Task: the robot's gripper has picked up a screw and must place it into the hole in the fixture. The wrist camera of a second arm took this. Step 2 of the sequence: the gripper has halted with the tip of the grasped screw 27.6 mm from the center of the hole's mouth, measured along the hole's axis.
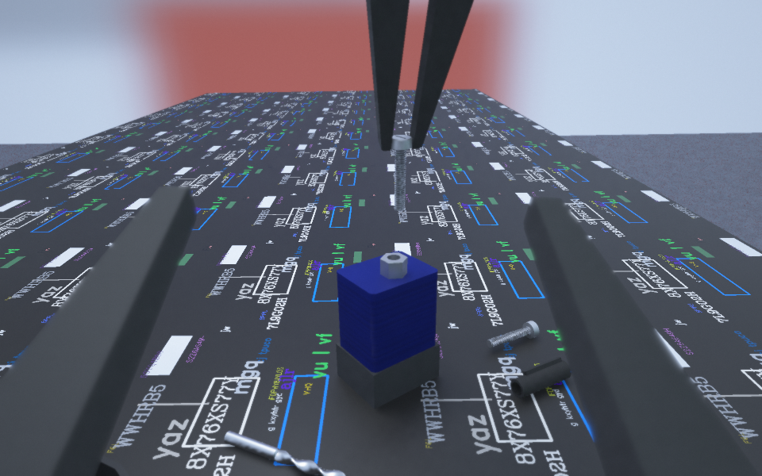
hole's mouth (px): (393, 257)
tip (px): (399, 209)
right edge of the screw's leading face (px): (404, 209)
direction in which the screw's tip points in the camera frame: [0.00, 0.91, 0.42]
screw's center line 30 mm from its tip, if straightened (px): (399, 153)
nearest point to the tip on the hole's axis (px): (393, 210)
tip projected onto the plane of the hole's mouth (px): (399, 256)
